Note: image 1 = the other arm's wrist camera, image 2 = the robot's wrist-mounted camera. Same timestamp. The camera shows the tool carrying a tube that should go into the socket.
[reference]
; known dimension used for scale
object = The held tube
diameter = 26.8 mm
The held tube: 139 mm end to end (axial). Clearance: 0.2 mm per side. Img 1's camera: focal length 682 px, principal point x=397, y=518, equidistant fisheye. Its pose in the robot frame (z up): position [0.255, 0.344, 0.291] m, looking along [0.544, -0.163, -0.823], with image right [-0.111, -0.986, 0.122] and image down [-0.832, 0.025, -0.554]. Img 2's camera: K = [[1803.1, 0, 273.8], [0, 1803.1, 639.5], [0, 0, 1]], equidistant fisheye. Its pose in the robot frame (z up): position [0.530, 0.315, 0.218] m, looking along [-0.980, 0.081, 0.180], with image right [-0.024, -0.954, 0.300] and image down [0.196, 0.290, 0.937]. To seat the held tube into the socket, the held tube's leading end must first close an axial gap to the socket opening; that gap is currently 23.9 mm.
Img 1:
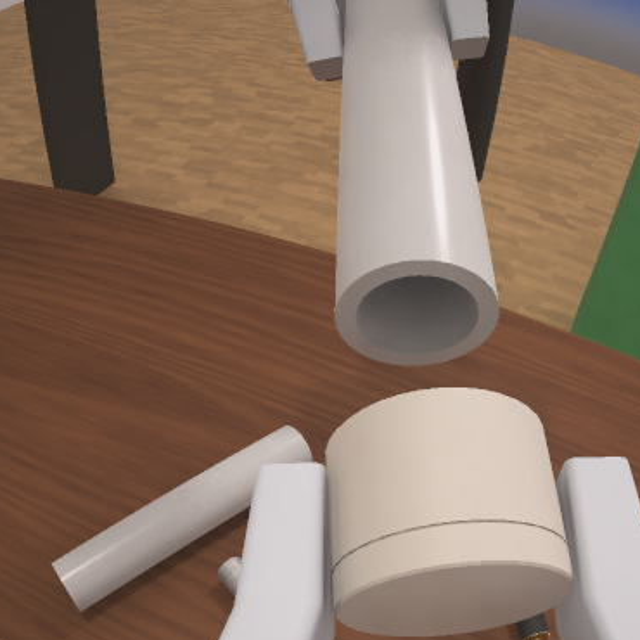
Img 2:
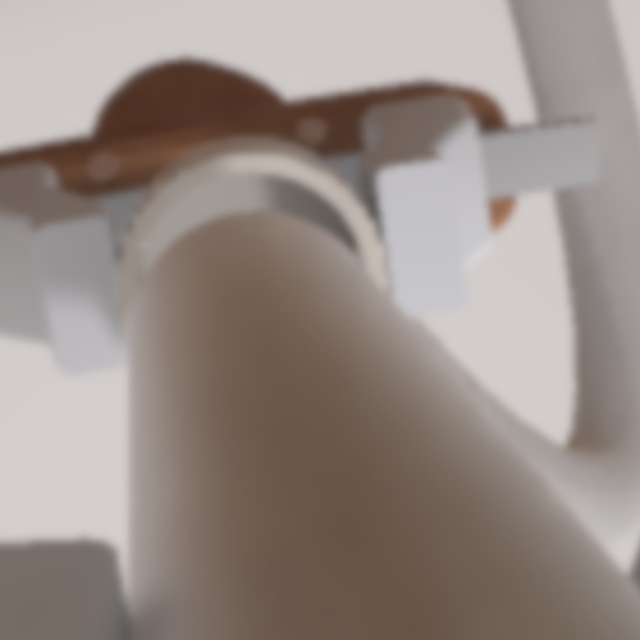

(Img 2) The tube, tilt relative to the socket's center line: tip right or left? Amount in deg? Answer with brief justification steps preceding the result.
Tip at x=256, y=337
50 mm back along its center line: x=299, y=453
If it were straight, that would be at x=266, y=454
The difference has a component of 33.5 px right
At about 12.8 px/mm, that's 33.5 / 12.8 = 2.6 mm
Its tail end leans asin(2.6 / 50) = 3° that way, so its tip points left
Answer: 3 degrees left
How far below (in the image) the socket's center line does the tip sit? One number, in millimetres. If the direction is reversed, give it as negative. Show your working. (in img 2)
Tip at x=256, y=337, socket at x=252, y=286
Gap along the axis ≈ 23.9 mm
Pushed straight in, it lands at x=253, y=300
Its miss has a component of 14.0 px toward the bottom of the picture
Scale that way ≈ 8.35 px/mm
Offset = 14.0 / 8.35 = 1.7 mm
Answer: 1.7
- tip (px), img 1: x=417, y=317
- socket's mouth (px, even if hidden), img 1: x=435, y=448
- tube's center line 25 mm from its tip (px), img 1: x=409, y=217
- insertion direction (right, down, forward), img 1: [0.09, 0.91, -0.40]
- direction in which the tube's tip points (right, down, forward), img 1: [0.04, 0.92, -0.40]
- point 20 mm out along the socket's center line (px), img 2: x=254, y=315
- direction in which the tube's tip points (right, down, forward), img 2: [-0.08, -0.34, 0.94]
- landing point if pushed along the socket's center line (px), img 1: x=434, y=443
